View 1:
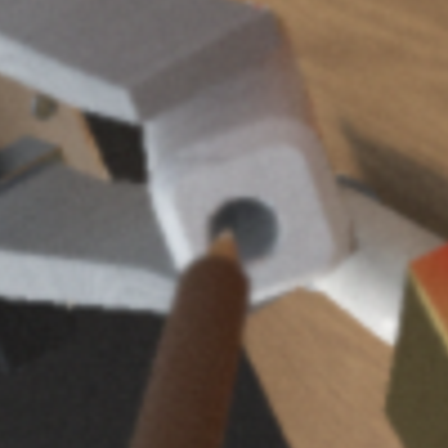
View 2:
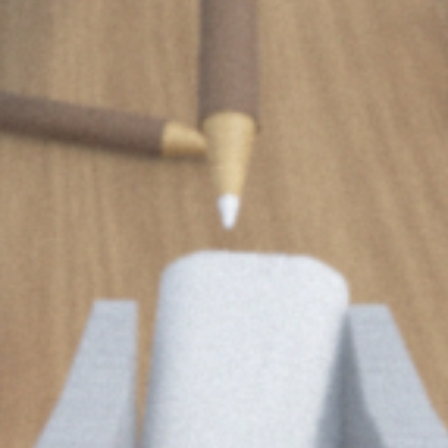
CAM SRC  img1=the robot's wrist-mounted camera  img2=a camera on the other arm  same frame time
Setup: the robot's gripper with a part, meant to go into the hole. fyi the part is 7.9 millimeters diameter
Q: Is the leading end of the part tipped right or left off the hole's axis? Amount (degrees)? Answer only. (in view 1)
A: Right, 9°
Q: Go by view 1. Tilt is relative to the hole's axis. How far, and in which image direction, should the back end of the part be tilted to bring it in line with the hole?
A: 9° to the right
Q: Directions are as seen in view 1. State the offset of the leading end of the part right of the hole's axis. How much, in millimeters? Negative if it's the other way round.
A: -1.8
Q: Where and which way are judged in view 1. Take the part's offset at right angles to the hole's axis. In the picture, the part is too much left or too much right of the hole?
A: Too much left
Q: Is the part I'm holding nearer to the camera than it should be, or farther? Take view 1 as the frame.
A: It's nearer than it should be.
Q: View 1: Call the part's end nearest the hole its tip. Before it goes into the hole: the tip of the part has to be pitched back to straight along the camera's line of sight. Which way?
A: Toward the lens
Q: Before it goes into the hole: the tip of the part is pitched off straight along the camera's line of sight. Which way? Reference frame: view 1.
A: Away from the lens
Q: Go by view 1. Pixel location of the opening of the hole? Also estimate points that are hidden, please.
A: [243, 232]
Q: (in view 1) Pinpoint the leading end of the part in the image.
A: [227, 233]
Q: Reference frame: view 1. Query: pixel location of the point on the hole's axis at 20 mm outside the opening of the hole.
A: [259, 312]
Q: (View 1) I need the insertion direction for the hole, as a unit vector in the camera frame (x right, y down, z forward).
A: [-0.02, -0.54, 0.84]
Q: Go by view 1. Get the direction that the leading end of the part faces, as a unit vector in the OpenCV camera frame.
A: [0.16, -0.52, 0.84]
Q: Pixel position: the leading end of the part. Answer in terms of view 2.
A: [228, 226]
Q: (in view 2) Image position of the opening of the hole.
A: [260, 288]
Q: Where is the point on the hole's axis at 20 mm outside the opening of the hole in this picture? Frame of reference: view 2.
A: [270, 160]
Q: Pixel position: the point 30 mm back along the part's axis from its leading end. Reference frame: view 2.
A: [228, 27]
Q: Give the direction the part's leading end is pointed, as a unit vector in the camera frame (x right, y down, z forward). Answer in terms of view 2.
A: [-0.01, 0.89, -0.45]
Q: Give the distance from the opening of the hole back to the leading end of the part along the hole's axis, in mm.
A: 8.1 mm
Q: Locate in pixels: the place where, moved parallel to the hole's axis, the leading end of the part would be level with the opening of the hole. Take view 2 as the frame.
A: [223, 280]
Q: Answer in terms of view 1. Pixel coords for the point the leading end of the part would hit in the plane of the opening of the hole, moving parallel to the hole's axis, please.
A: [222, 203]
